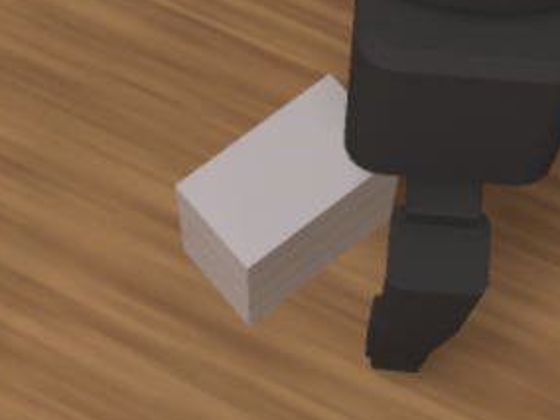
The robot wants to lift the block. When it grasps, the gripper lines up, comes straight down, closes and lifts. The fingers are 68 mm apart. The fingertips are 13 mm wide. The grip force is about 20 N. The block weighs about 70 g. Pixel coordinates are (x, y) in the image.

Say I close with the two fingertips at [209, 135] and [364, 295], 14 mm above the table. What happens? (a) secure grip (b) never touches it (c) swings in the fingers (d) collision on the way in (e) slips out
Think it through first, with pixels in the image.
Way in: clear.
The fingers overlap it by 32 mm from their tips.
Width at the pads: 30 mm
Once gripped, the pads press on it head-on.
Weight: about 70 g
Center of mass: [288, 203], 1 mm horizontally from the middle of where it's gripped
The pads can hold that.
Answer: a
